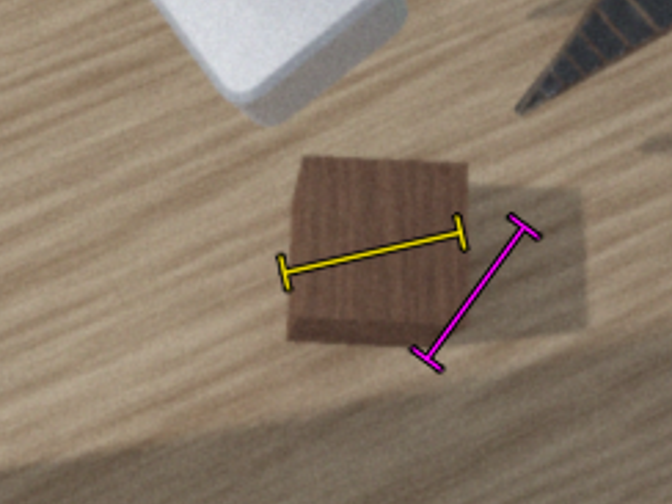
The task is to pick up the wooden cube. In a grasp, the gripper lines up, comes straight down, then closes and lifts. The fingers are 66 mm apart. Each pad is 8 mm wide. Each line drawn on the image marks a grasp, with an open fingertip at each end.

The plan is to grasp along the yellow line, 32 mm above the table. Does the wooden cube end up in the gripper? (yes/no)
yes
